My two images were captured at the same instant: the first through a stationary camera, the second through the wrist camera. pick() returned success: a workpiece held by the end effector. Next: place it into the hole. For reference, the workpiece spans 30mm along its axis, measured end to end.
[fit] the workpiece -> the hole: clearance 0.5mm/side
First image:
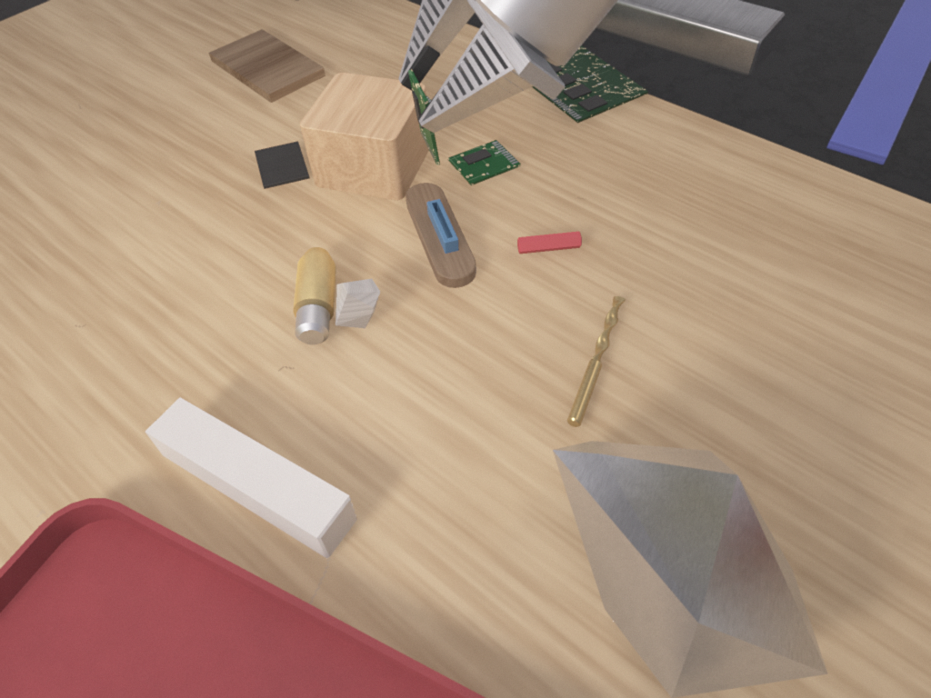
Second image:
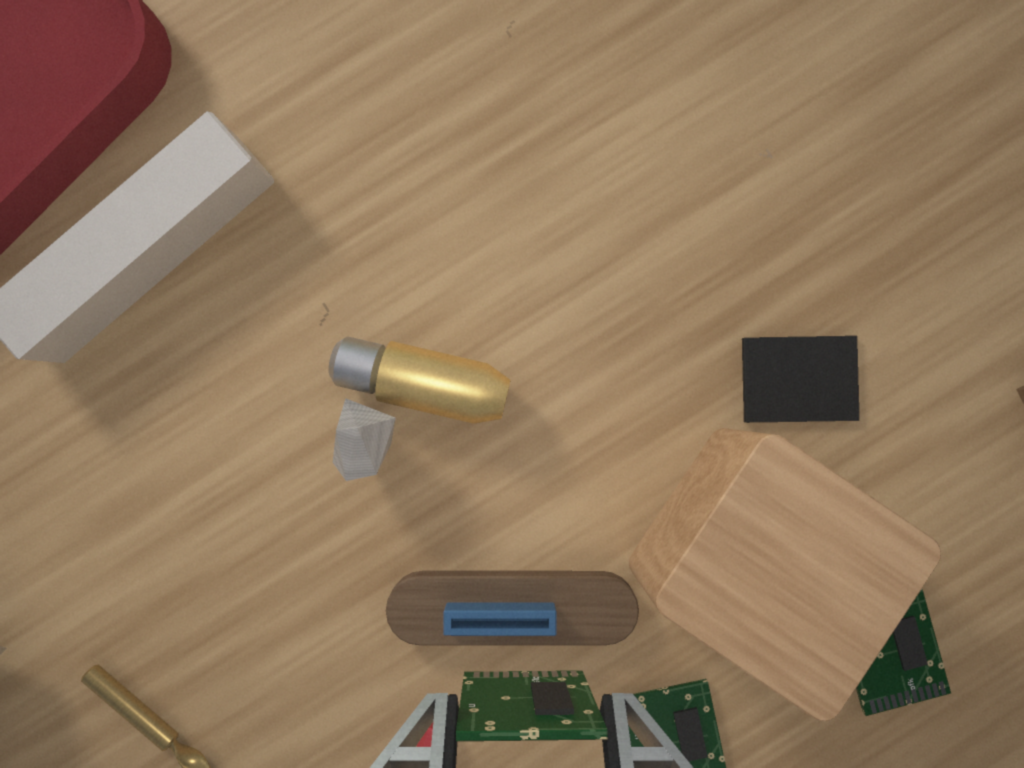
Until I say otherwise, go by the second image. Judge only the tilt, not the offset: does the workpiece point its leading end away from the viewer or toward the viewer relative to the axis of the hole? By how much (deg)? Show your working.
Leading end at (523, 674)
30 mm back along its center line: (531, 735)
If it were straight, that would be at (526, 752)
The difference has a component of 16.5 px toward the viewer
At about 6.23 px/mm, that's 16.5 / 6.23 = 2.6 mm
Its back end leans asin(2.6 / 30) = 5° that way, so its leading end points away from the viewer
So: away, 5°

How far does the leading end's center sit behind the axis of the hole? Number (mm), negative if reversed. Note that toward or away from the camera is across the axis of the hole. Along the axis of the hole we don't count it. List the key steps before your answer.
The second image: leading end at (523, 674), hole at (499, 623)
The first image: leading end at (430, 149), hole at (442, 219)
Let g be the gap along the axis, d the offset away from the second image's camera, and s the offset to the right in the second image
s ≈ 5.6 mm
In the second image it looks 9.7 mm out along the axis: 0.32 g + 0.95 d - 0.05 s = 9.7
In the first image it looks 29.7 mm out along the axis: 0.75 g + 0.15 d + 0.64 s = 29.7
Solving: g = 35.1 mm, d = -1.3 mm
So: -1.3

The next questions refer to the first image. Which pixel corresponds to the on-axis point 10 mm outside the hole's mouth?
(440, 202)

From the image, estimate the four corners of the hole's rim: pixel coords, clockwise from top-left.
(431, 203), (436, 201), (453, 237), (447, 238)

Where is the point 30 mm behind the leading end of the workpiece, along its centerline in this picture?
(417, 84)

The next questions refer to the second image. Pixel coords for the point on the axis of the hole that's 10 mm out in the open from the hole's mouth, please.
(499, 637)

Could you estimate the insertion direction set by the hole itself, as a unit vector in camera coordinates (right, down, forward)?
[0.00, 0.02, 1.00]

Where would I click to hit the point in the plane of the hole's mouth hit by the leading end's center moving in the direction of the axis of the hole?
(521, 618)

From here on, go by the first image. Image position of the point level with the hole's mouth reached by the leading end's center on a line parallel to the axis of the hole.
(435, 212)

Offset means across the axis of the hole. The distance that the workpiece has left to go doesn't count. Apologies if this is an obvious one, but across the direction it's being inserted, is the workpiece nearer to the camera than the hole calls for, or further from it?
further

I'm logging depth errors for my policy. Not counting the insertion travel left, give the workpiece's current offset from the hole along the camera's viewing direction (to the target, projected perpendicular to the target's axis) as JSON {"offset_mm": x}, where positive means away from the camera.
{"offset_mm": 5.1}
